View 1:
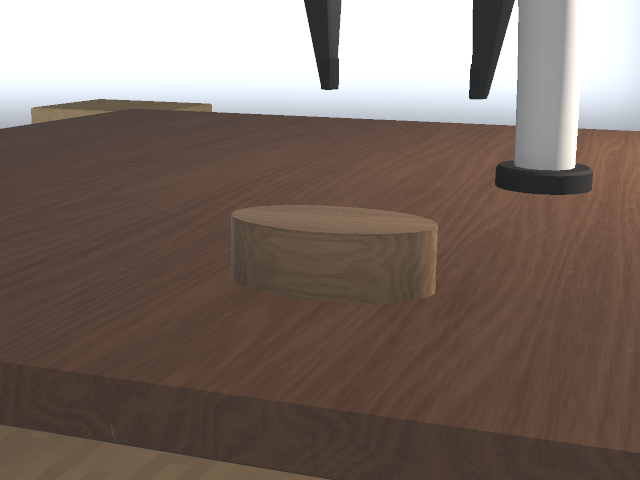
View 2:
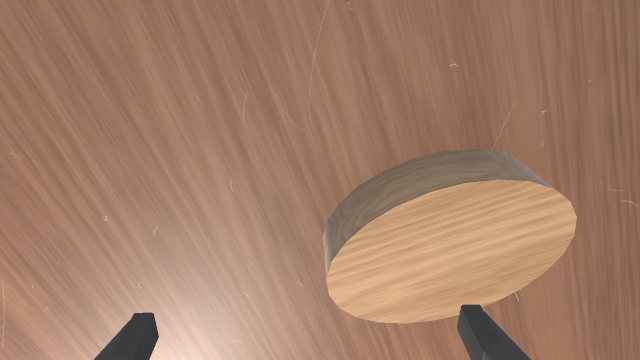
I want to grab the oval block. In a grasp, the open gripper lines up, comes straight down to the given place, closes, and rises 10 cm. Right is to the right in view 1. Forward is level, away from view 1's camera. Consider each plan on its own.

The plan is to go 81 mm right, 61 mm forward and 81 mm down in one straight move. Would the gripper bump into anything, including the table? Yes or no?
No

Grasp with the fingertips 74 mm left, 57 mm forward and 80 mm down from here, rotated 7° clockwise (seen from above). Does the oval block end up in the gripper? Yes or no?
No

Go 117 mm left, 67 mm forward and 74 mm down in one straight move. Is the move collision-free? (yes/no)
yes
